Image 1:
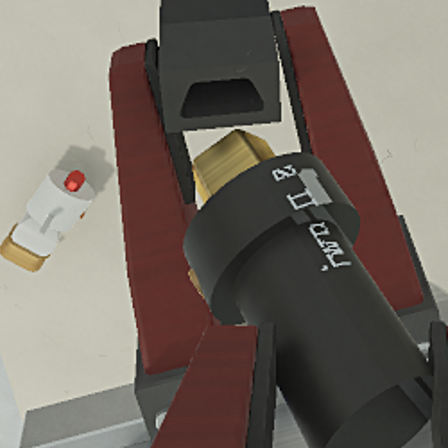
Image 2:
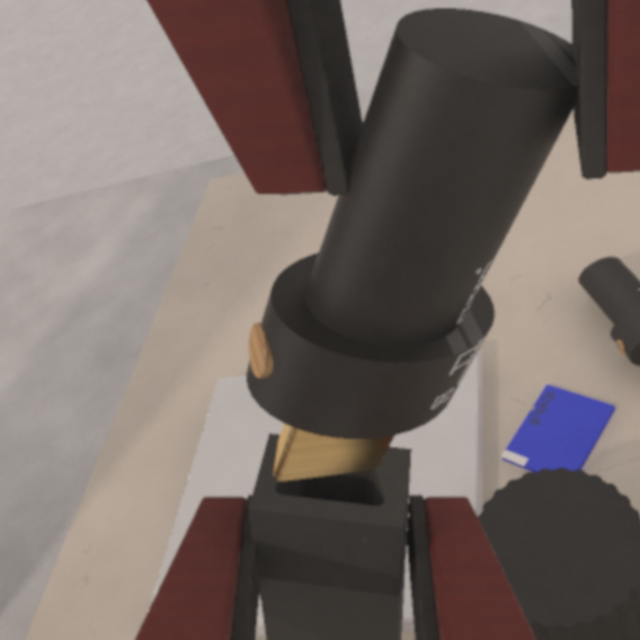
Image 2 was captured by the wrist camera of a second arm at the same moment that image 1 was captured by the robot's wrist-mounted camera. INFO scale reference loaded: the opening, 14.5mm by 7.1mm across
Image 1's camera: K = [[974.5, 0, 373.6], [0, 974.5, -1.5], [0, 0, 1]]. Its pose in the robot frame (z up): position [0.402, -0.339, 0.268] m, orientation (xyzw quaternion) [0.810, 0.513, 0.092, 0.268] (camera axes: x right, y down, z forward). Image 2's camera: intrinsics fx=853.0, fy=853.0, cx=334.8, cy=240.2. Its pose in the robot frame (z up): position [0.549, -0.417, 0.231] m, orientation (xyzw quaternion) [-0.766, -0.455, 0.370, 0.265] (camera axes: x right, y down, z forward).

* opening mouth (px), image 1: (221,97)
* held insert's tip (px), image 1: (223,154)
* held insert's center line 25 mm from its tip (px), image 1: (281,254)
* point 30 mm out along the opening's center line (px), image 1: (231,215)
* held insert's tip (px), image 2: (320,454)
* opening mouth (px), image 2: (332,477)
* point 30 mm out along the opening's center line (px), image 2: (326,308)
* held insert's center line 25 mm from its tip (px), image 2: (381,314)
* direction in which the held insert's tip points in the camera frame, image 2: [-0.26, 0.73, 0.63]
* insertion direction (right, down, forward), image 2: [0.02, 0.80, 0.61]
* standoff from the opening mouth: 10 mm
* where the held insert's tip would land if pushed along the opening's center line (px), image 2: (323,504)
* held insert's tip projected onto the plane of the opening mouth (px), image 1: (220,118)
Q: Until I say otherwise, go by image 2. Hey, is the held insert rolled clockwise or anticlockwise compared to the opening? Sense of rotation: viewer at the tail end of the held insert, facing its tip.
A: anticlockwise
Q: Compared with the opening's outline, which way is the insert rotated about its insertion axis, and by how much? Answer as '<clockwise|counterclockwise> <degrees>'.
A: counterclockwise 26.7
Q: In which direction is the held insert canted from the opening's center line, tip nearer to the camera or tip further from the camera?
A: further
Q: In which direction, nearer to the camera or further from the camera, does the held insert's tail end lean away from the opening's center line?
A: nearer
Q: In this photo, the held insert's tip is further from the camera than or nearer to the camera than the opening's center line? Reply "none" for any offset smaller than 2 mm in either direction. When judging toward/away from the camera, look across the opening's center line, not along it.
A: nearer
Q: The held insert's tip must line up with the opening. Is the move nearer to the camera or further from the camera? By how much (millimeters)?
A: 4 mm further
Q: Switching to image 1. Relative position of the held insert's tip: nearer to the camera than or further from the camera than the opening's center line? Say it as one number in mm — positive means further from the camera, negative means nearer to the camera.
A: +4
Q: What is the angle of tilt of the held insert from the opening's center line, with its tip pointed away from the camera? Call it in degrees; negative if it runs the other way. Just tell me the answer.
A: -1.0
